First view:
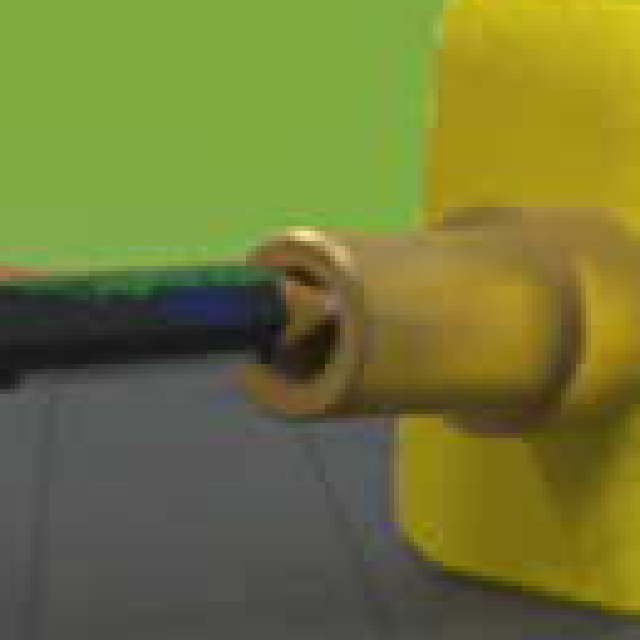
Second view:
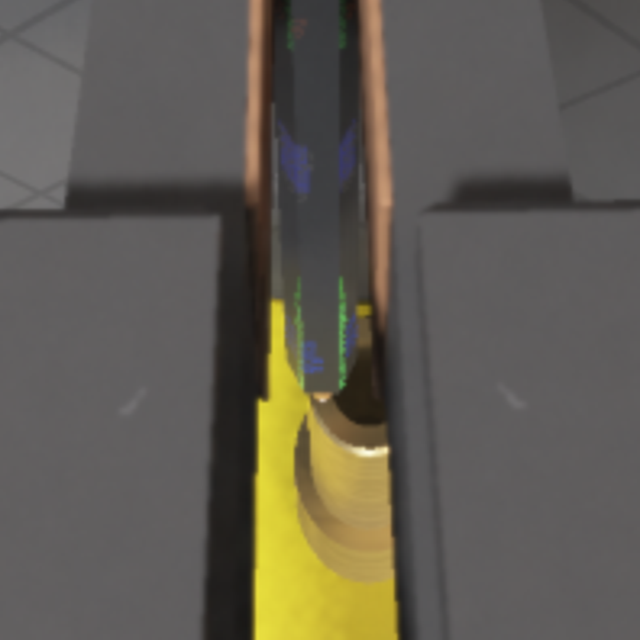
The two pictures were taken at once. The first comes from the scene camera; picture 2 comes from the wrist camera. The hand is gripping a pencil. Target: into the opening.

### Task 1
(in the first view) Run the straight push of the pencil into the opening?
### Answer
Not yet. Tilt the pencil's rear end 2° toward the top of the picture, pivoting on its leading end. Shift the pencil 1.4 mm toward the bottom of the picture and 5.2 mm away from the viewer. Then guide it straight in.
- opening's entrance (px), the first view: [292, 326]
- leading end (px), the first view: [336, 305]
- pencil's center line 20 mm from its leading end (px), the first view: [132, 322]
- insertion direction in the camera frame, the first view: [0.69, 0.04, 0.72]
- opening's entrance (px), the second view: [368, 381]
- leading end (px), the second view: [322, 397]
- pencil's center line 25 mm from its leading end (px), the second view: [320, 279]
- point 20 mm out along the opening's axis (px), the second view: [369, 298]
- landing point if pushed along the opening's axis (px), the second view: [322, 403]
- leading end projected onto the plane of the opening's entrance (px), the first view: [351, 305]
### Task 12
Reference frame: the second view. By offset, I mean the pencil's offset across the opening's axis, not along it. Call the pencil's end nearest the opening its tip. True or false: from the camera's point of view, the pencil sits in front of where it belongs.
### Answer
True
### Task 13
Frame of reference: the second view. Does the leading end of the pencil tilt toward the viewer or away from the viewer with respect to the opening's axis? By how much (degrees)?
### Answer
2° toward
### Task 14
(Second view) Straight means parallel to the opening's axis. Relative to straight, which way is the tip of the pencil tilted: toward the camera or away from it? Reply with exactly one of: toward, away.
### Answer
toward
